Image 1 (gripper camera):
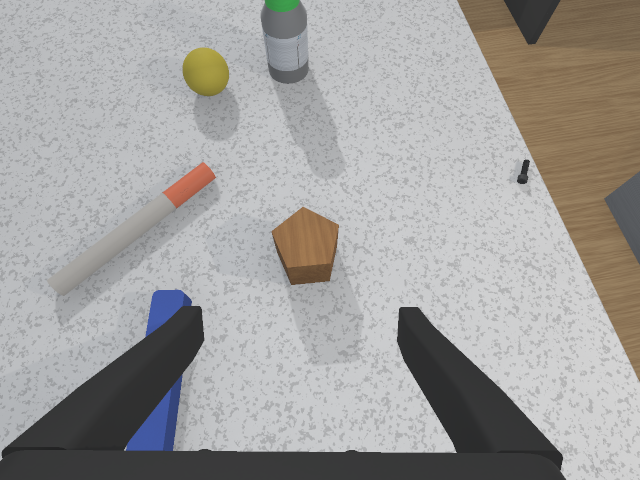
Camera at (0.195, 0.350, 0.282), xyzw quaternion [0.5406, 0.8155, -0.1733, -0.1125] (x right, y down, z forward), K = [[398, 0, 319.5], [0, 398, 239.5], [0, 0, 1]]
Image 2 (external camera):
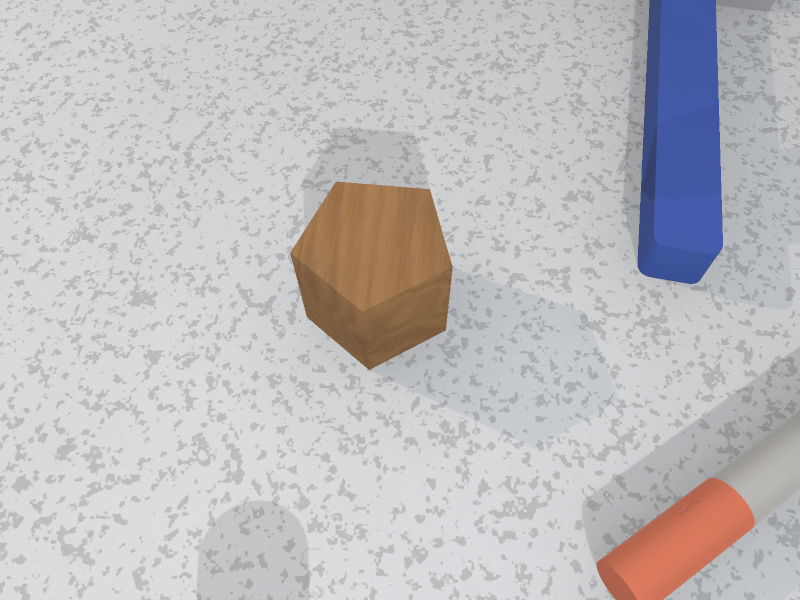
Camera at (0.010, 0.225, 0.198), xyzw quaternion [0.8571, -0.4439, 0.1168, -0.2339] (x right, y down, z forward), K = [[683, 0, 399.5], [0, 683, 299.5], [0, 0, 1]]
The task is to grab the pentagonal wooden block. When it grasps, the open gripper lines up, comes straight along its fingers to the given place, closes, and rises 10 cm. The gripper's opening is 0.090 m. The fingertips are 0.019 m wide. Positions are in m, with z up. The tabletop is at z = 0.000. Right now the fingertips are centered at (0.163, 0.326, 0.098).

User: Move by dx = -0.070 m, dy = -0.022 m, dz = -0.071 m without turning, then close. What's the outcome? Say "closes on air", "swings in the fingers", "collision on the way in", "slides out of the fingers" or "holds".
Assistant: holds
